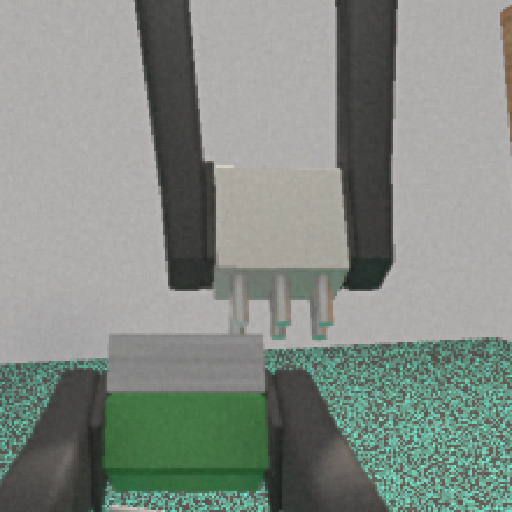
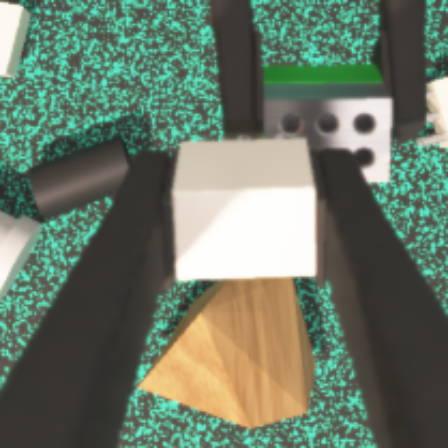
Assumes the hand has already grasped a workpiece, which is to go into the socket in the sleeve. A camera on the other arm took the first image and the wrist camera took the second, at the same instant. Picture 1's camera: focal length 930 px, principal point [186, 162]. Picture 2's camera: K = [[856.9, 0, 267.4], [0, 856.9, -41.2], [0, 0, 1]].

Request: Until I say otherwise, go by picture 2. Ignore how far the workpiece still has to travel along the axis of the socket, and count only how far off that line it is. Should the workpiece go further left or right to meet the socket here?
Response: right
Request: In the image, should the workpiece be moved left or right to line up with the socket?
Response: Right
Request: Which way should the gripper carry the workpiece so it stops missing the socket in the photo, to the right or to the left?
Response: It should carry it to the right.
